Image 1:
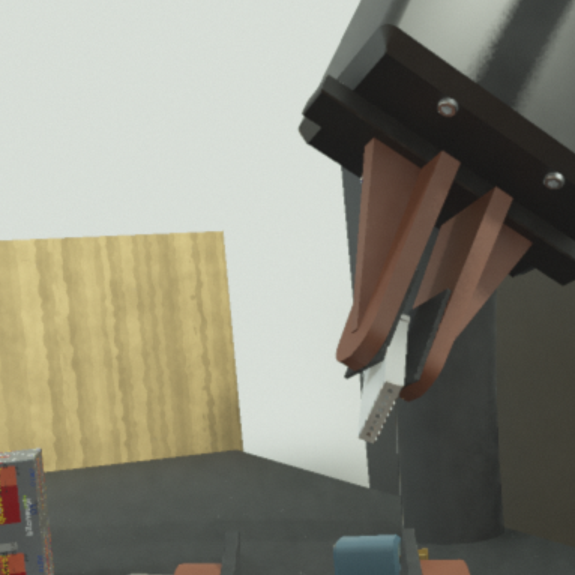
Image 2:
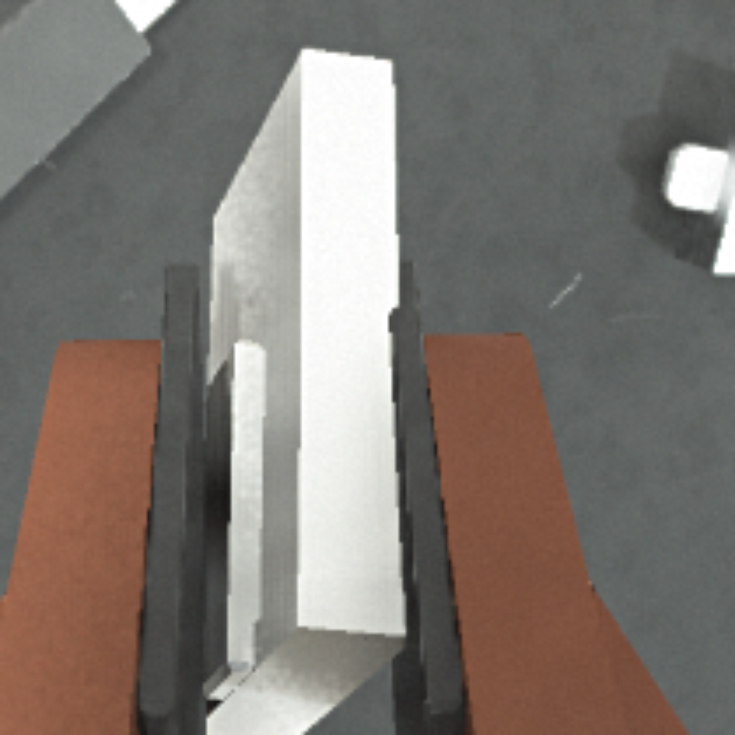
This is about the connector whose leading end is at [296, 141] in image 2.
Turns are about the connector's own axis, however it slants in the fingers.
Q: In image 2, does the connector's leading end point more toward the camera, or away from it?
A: Away
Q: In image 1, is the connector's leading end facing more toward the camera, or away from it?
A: Toward
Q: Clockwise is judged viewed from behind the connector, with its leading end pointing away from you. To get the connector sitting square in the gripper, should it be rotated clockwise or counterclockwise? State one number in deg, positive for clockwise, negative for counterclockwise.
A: -15
